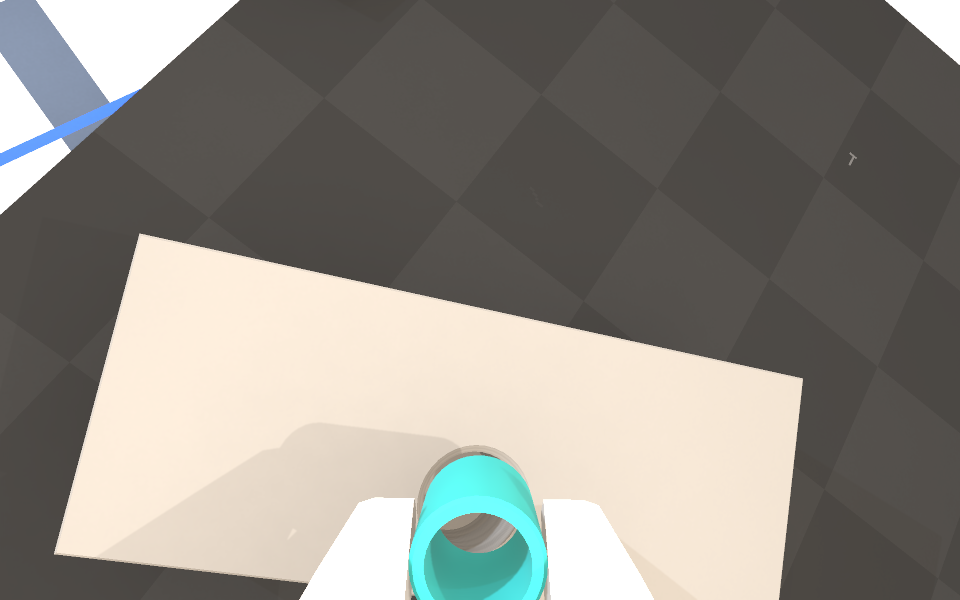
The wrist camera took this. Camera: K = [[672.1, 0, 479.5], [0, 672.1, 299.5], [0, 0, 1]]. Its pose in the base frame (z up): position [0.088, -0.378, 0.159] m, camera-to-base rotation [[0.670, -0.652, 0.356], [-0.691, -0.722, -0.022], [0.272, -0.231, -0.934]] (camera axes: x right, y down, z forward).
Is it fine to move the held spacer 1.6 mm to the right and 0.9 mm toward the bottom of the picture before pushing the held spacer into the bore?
No. Tilt the held spacer's rear end 14.5 degrees to the right and 5.4 degrees toward the top of the picture, pivoting on its leading end. Then make that move, and push it straight in.
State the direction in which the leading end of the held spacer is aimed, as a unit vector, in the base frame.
[0.35, -0.03, -0.94]
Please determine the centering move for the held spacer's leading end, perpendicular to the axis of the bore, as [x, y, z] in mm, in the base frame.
[0.6, -1.7, -0.1]
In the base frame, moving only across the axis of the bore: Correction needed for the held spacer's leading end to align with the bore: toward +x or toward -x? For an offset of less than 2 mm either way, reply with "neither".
neither
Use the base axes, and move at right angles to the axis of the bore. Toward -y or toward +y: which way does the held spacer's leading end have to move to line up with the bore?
-y
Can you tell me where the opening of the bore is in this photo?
(475, 504)
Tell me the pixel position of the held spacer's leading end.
(478, 510)
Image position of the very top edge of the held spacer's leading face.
(478, 455)
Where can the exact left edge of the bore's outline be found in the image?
(424, 507)
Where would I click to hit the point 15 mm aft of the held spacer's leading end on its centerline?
(478, 543)
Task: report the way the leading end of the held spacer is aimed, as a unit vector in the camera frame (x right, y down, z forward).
[0.00, 0.01, 1.00]
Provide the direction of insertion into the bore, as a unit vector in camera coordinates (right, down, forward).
[-0.25, 0.10, 0.96]
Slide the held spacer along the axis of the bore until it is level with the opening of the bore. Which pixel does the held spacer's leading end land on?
(466, 500)
